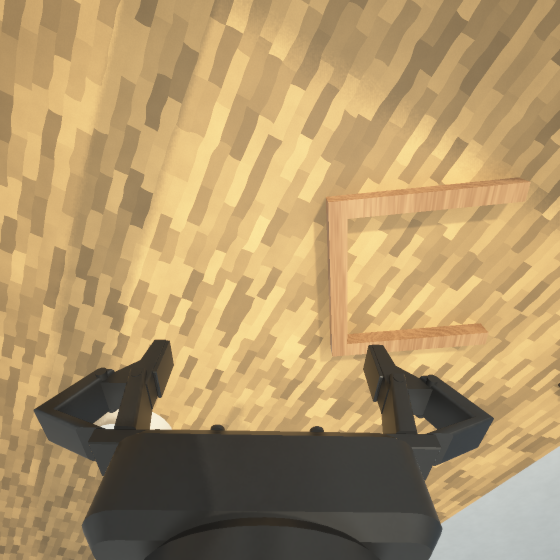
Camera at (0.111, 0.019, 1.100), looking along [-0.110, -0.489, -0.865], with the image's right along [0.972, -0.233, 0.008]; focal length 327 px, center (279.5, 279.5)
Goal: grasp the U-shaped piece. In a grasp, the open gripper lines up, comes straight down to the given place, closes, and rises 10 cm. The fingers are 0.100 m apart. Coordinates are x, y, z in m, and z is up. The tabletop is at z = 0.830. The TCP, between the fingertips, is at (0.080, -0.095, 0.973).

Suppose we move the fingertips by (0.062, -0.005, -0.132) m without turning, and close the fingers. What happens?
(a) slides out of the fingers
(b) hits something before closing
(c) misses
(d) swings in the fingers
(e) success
e
